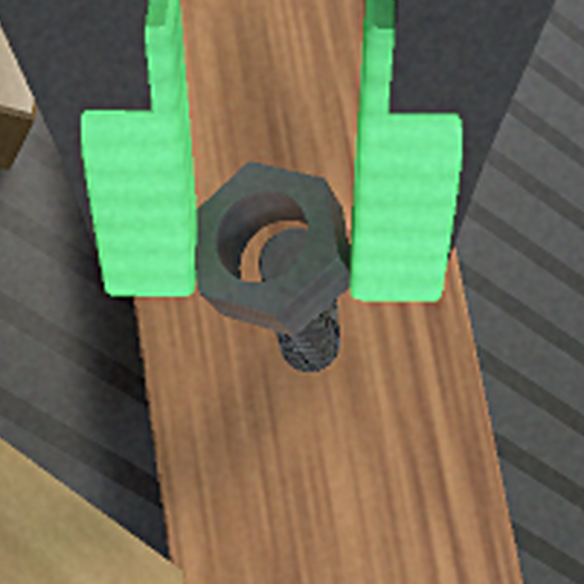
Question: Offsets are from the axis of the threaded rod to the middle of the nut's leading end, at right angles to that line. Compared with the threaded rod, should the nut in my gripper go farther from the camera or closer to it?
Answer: It should go farther from the camera.

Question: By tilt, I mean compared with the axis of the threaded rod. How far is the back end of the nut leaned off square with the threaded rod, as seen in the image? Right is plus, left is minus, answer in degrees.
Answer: -12°

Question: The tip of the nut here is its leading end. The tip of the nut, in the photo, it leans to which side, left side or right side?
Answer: right

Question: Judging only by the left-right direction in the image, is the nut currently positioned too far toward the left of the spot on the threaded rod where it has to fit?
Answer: Yes

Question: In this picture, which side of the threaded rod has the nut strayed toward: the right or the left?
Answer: It has strayed toward the left.
